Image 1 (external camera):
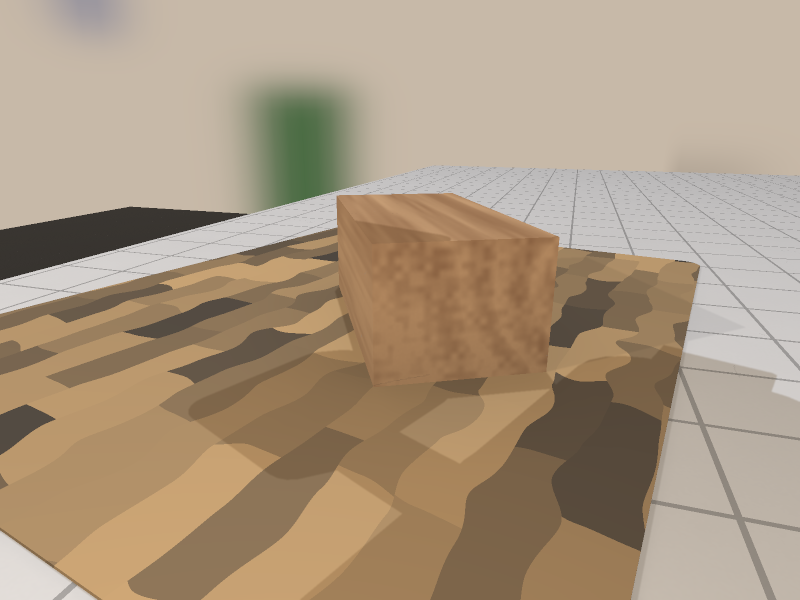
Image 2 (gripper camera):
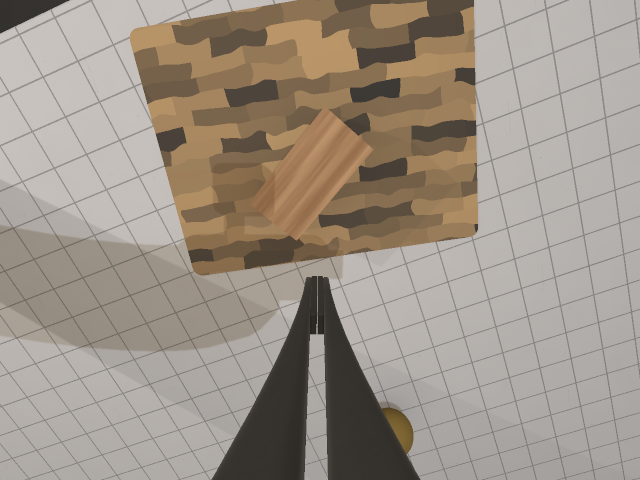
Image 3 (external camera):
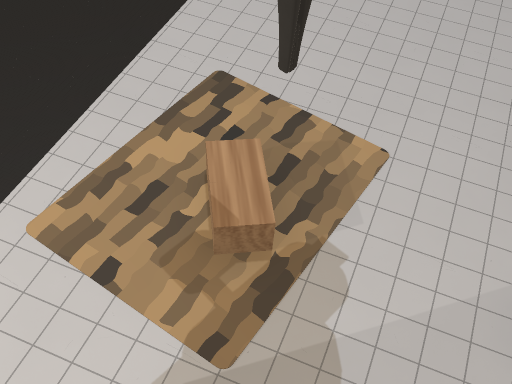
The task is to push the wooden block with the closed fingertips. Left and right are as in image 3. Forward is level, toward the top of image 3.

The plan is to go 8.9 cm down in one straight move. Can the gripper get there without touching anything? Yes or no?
Yes
